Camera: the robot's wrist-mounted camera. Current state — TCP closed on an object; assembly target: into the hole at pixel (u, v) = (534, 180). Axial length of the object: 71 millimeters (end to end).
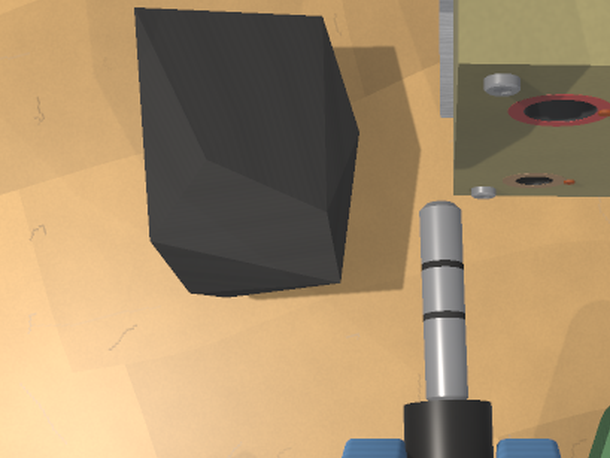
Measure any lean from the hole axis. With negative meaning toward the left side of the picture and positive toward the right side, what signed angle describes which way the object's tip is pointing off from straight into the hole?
-2°
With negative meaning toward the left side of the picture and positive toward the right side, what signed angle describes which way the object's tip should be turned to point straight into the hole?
+2°
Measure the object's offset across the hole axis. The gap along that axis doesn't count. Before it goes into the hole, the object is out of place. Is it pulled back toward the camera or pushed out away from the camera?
Pulled back
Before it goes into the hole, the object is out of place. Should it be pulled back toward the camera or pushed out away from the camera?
Pushed out
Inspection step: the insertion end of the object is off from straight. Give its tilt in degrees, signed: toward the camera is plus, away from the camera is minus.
-5°
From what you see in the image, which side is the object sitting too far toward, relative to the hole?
The left
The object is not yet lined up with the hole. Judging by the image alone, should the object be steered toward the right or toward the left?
Toward the right
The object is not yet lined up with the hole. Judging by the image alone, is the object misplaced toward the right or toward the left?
Toward the left
